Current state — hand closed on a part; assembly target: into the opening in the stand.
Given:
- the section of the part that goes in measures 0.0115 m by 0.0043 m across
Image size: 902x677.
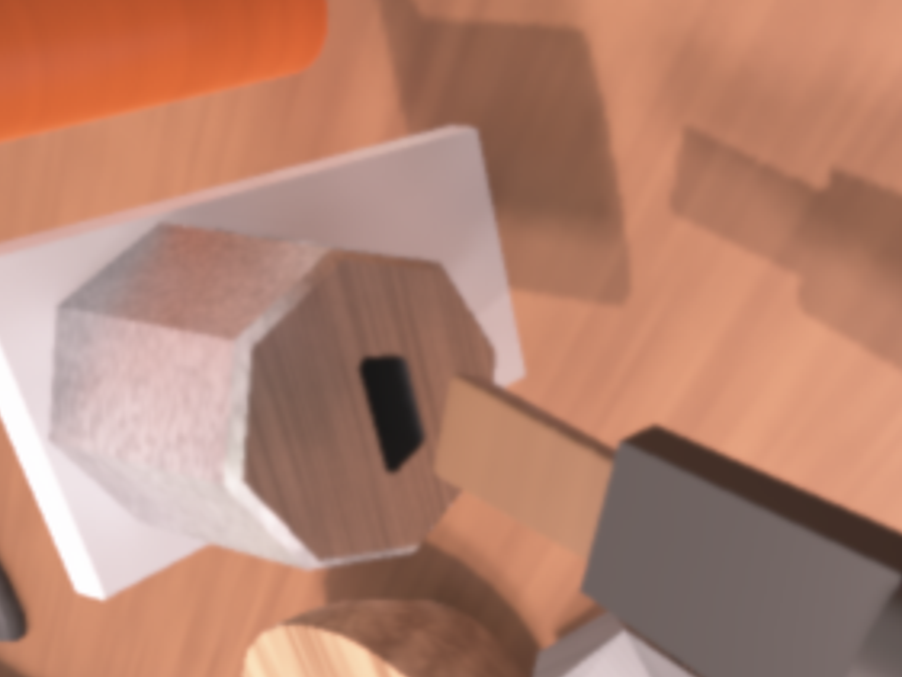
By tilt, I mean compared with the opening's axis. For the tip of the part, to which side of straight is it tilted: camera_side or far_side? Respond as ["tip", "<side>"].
["tip", "camera_side"]
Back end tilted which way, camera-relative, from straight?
Away from the camera.
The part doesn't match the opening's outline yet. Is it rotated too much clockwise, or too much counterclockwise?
It's rotated too much clockwise.
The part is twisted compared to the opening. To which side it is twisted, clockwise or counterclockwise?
Clockwise
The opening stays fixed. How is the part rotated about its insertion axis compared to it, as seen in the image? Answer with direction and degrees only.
clockwise 9 degrees
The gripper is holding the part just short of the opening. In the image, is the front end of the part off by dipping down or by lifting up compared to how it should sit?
up
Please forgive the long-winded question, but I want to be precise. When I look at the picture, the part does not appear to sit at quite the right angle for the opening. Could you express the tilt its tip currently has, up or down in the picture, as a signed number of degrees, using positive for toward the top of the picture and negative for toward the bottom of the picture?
+16°
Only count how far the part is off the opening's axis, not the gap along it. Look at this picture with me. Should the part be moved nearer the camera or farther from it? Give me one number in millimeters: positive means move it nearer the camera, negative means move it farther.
-2 mm
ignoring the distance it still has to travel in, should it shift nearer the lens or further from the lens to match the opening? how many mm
further from the lens, 2 mm
